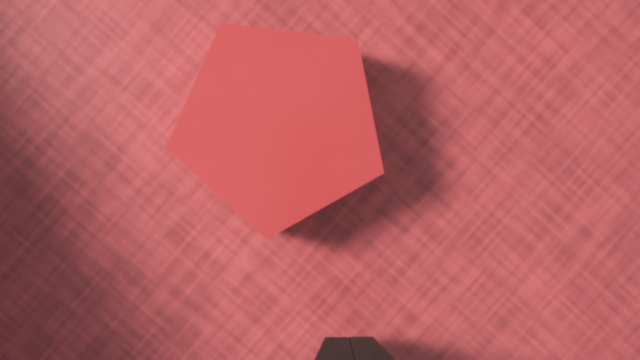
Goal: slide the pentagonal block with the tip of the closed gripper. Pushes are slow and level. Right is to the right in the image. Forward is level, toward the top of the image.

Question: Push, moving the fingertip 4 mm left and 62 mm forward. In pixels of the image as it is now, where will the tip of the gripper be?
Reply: [336, 115]

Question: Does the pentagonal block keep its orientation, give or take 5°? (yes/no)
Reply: no

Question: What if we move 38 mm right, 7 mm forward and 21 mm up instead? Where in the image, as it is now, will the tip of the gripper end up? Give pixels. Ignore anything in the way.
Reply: [522, 352]

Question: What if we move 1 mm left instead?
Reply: [343, 343]
